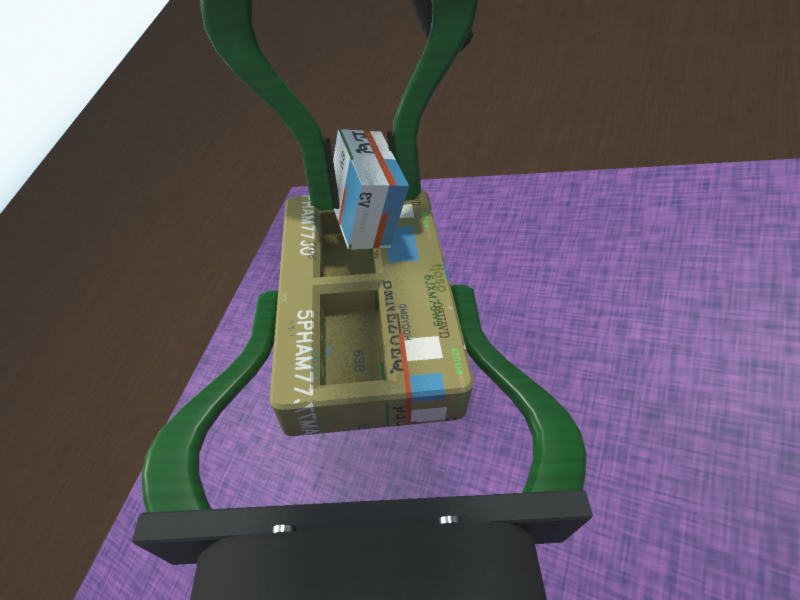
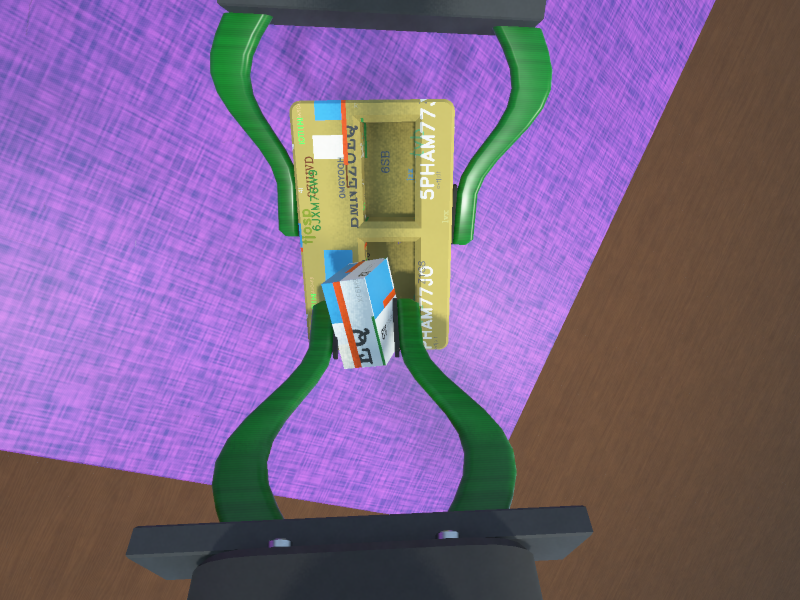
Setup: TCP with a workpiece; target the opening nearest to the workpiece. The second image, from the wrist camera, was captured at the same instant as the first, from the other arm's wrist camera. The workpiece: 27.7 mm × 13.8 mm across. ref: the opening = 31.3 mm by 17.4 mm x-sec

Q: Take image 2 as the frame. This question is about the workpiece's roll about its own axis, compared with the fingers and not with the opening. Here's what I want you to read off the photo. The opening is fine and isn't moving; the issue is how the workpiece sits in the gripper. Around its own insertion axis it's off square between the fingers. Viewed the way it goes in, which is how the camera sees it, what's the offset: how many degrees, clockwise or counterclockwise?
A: 12 degrees counterclockwise
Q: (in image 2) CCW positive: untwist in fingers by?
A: -12°
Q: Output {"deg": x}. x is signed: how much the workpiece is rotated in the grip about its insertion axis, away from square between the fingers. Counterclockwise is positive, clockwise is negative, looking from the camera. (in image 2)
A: {"deg": 12}
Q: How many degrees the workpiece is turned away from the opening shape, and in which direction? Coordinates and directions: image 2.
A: 12° counterclockwise
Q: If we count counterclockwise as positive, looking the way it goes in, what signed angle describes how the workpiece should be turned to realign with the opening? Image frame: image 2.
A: -12°
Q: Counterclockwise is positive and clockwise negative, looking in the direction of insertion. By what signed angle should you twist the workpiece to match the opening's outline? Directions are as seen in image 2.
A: -12°
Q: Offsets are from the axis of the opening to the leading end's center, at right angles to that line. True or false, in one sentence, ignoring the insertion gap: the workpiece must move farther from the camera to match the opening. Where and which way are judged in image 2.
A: False, it must not move farther from the camera.
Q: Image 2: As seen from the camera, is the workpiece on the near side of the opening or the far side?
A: far
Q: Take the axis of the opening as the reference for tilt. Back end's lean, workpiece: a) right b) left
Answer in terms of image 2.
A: b
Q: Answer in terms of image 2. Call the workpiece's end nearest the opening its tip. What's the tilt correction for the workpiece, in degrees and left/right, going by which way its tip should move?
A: 13° left
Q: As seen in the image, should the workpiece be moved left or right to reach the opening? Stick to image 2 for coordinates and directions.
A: Right
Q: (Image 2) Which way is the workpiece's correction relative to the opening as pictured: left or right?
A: Right
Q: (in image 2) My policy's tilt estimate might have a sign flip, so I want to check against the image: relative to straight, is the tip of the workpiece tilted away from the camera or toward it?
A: The tip is tilted toward the camera.
